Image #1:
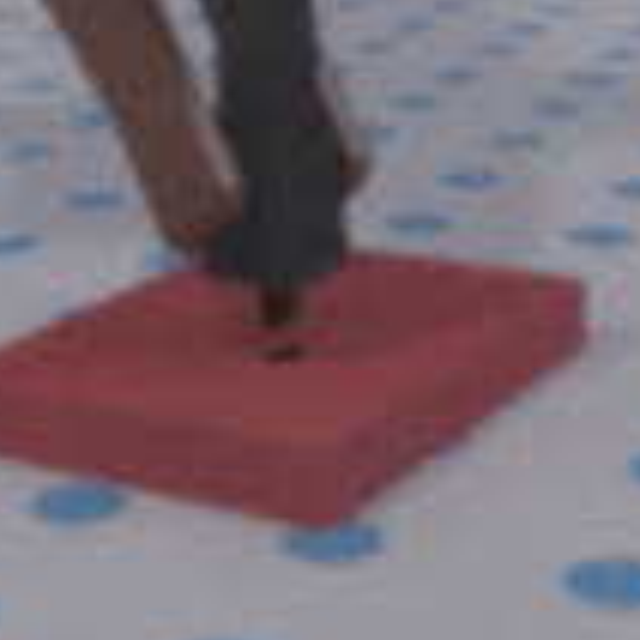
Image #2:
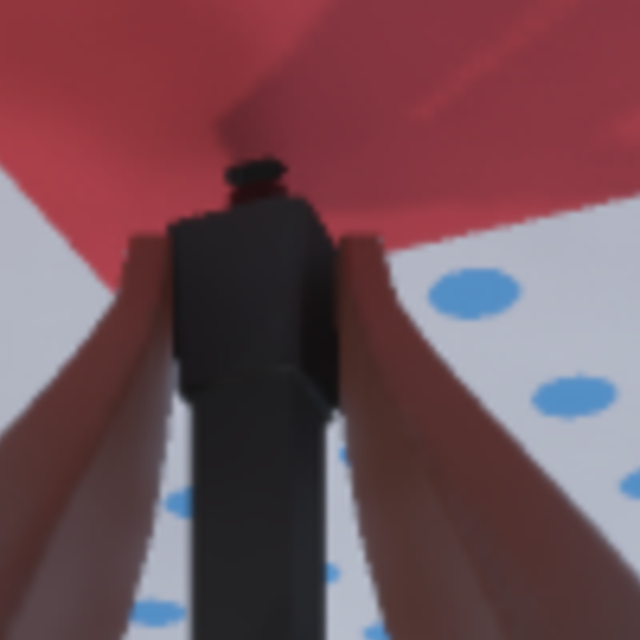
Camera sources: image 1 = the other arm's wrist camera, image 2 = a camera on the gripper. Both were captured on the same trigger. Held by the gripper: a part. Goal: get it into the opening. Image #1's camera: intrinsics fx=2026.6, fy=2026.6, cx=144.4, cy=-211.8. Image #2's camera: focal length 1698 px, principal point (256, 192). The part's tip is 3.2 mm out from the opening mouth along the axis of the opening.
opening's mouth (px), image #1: (286, 353)
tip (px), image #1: (279, 322)
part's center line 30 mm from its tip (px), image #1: (266, 56)
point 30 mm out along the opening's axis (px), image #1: (273, 86)
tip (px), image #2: (257, 191)
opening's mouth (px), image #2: (255, 173)
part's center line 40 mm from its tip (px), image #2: (258, 606)
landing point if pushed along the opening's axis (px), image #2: (257, 163)
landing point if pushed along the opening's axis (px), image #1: (281, 350)
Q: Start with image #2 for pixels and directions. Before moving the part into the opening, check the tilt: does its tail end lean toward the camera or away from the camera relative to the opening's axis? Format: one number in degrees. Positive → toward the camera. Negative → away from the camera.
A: 0
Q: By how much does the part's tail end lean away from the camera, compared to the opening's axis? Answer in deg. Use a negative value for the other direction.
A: 0
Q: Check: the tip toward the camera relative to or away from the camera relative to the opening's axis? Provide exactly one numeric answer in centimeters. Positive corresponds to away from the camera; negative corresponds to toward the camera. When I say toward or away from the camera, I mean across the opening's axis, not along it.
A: -0.14
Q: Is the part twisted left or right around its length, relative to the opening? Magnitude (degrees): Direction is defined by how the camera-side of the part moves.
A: Hard to tell from this view: somewhere between 16° left and 25° right. A closer look or another angle would help.
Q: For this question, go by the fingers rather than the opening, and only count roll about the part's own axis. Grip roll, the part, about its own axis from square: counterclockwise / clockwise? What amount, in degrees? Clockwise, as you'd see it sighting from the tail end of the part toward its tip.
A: Unclear from this view: probably between 4° counterclockwise and 45° counterclockwise. I'd look again from closer, or from another side.
